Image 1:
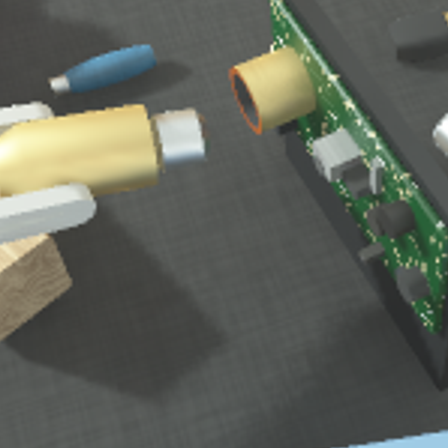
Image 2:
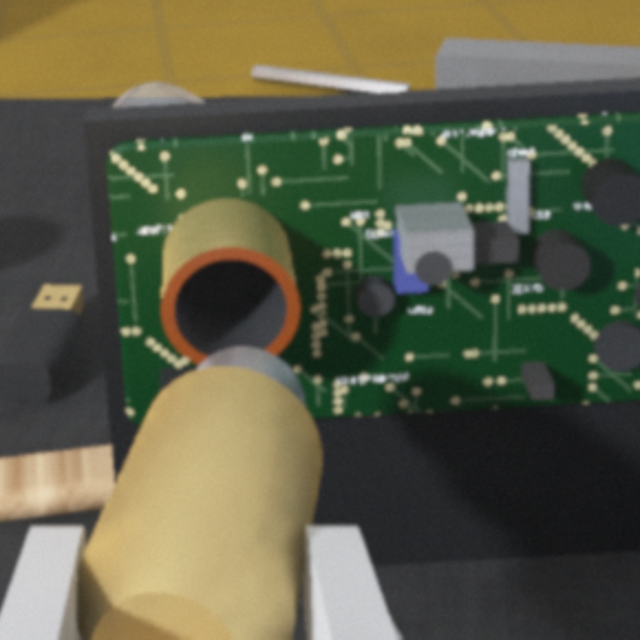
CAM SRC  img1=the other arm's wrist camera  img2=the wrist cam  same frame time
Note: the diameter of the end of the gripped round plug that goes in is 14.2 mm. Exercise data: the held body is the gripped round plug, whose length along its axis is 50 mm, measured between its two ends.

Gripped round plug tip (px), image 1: [206, 135]
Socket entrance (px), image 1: [245, 100]
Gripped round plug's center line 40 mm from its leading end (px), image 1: [40, 163]
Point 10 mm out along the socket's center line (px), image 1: [208, 115]
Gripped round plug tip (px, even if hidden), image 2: [248, 394]
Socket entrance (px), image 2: [230, 310]
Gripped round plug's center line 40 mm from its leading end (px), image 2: [187, 591]
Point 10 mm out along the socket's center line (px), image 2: [233, 350]
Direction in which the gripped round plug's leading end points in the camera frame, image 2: [0.18, -0.18, 0.97]
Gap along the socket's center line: 0.0120 m
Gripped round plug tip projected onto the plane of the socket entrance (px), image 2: [244, 342]
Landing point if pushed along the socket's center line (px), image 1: [250, 117]
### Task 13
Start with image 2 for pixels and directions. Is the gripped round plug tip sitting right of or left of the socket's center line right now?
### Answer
Right
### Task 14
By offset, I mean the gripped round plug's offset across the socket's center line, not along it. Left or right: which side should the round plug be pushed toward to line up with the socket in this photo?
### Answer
left
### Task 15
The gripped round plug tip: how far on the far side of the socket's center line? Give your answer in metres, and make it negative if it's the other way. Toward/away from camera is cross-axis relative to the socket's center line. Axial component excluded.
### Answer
0.0048
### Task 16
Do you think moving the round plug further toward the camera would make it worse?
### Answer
No
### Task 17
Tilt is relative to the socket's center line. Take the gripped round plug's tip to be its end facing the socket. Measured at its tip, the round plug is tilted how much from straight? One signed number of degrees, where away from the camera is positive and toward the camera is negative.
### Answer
+7°
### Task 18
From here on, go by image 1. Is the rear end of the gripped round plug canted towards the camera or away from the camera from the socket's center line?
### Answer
Away
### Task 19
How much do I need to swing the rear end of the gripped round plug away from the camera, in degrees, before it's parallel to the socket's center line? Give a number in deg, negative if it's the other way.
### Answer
-2
